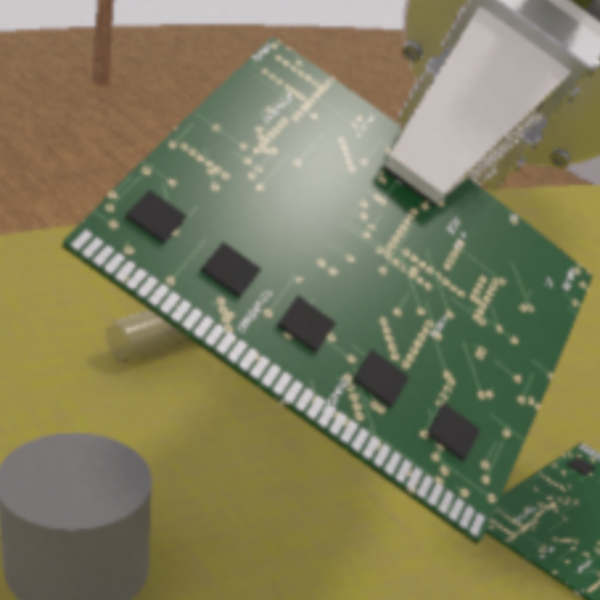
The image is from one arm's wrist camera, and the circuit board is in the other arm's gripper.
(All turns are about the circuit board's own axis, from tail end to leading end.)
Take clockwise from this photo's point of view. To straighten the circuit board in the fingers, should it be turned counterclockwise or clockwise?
counterclockwise
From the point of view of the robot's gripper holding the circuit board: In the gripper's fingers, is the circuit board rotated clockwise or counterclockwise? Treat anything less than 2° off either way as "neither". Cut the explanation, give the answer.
counterclockwise
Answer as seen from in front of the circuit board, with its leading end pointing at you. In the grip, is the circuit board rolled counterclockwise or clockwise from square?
clockwise
